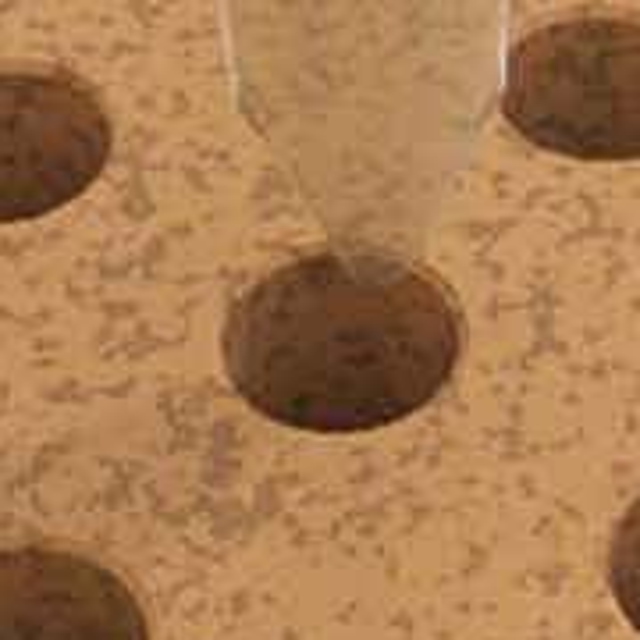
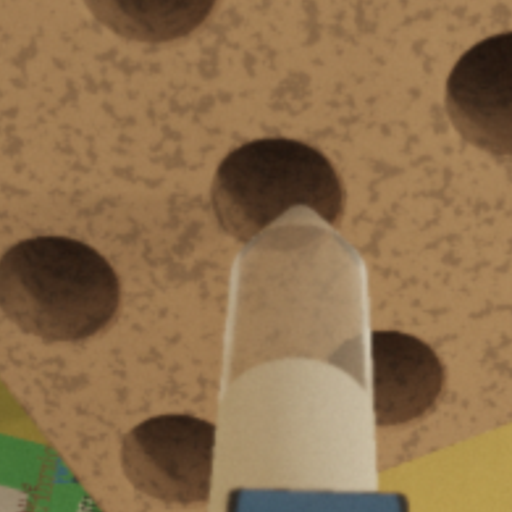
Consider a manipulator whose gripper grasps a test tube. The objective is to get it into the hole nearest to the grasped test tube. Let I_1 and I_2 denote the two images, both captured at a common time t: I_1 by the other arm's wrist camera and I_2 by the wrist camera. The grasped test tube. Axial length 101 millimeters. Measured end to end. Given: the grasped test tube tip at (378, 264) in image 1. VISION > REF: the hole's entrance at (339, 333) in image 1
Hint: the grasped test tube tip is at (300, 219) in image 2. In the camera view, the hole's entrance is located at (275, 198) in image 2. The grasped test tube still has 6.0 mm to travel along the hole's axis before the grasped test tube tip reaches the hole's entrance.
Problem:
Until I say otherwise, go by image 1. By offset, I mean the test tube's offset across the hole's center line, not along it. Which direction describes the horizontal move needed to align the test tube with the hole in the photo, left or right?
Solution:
Left

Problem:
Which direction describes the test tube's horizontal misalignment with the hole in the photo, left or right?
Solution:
Right

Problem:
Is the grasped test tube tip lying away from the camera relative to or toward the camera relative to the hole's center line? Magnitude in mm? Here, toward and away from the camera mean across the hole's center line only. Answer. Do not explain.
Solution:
Away, 1.4 mm

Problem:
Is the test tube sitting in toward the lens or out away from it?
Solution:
out
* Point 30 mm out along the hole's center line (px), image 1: (311, 8)
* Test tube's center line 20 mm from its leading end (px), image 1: (366, 45)
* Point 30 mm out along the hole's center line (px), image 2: (270, 305)
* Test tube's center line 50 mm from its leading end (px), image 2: (295, 421)
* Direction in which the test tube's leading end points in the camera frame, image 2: [-0.03, -0.59, 0.81]
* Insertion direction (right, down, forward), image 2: [-0.03, -0.59, 0.81]
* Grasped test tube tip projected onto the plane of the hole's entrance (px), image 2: (300, 199)
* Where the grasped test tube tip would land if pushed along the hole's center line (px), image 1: (381, 319)
